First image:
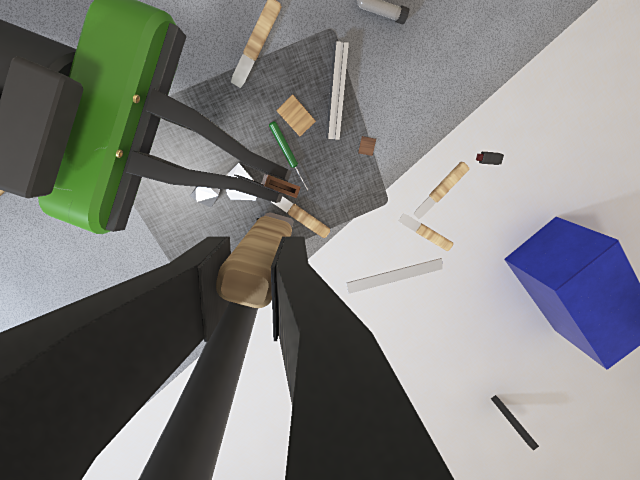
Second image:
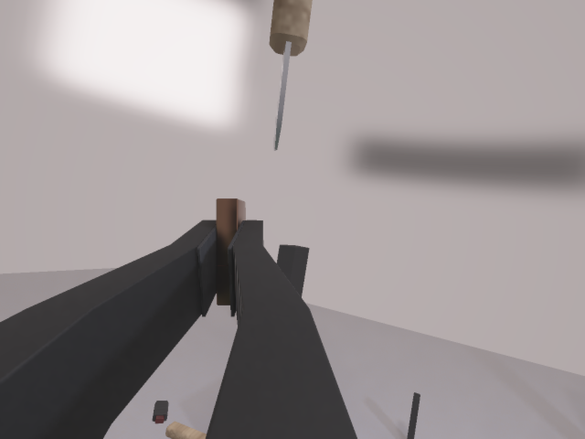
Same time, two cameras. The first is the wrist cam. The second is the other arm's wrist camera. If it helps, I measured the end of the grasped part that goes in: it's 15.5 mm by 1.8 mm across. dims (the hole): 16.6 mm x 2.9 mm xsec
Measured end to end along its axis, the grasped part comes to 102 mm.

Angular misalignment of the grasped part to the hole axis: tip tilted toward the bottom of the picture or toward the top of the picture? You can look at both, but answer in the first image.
up

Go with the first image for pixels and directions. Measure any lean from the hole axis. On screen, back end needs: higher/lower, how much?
Higher, 3.3°

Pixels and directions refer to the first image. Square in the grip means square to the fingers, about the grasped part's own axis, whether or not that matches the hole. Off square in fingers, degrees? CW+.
+16.2°

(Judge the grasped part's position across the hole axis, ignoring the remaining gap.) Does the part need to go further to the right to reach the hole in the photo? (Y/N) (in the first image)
Y

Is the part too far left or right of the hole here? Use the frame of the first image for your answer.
left

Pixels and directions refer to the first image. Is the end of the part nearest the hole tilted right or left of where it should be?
right

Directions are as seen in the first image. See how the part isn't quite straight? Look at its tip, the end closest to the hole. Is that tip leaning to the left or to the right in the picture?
Right

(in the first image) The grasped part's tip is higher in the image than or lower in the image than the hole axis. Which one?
lower

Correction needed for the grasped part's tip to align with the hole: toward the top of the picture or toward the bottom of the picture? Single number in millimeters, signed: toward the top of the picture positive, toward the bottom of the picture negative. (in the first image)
15.4

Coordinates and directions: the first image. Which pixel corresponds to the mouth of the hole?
[282, 186]

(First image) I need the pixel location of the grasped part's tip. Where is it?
[280, 216]

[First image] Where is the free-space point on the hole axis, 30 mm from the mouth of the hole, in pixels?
[288, 189]

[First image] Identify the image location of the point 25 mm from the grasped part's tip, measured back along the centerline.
[275, 226]

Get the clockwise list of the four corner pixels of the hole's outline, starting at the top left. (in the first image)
[270, 179], [296, 189], [294, 193], [268, 183]

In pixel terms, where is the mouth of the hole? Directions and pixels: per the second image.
[232, 200]

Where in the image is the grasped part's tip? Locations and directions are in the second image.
[275, 150]

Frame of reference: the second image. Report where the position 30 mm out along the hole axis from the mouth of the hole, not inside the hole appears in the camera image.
[231, 116]

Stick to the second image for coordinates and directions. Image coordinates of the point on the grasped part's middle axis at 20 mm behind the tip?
[281, 93]

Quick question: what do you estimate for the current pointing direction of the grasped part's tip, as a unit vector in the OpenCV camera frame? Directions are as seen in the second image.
[-0.13, 0.98, 0.17]

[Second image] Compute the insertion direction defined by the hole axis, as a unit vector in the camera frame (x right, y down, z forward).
[0.00, 1.00, 0.01]

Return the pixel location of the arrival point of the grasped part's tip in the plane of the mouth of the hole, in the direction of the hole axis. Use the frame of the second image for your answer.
[275, 200]

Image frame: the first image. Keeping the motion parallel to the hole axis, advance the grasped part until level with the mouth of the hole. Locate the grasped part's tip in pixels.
[277, 212]

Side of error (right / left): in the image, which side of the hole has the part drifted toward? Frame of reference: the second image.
Right

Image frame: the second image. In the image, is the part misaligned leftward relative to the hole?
No
